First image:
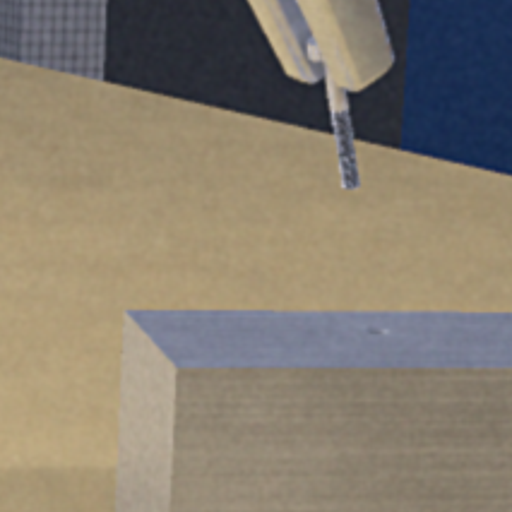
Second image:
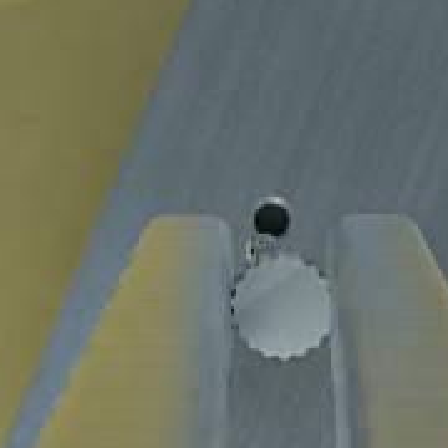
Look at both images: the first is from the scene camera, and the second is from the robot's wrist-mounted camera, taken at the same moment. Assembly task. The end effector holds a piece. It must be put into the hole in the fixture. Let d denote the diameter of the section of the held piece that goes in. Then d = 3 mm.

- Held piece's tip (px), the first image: (351, 186)
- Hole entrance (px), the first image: (377, 331)
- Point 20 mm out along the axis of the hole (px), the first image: (385, 213)
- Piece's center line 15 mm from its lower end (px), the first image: (338, 101)
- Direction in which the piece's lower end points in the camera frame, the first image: [0.16, 0.90, 0.40]
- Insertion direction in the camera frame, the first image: [-0.05, 0.98, 0.19]
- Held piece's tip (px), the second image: (263, 250)
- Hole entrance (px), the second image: (271, 219)
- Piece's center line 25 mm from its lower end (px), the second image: (282, 306)
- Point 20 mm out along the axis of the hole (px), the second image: (270, 183)
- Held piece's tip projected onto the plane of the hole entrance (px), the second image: (266, 285)
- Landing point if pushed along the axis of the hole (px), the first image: (343, 333)

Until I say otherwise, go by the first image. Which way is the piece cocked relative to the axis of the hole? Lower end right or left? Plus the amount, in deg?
Right, 11°

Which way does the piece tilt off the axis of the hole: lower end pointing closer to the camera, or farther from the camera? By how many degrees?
Farther, 14°

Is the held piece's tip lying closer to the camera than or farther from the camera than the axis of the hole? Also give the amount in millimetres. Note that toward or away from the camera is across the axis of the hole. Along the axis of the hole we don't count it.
Closer, 4 mm
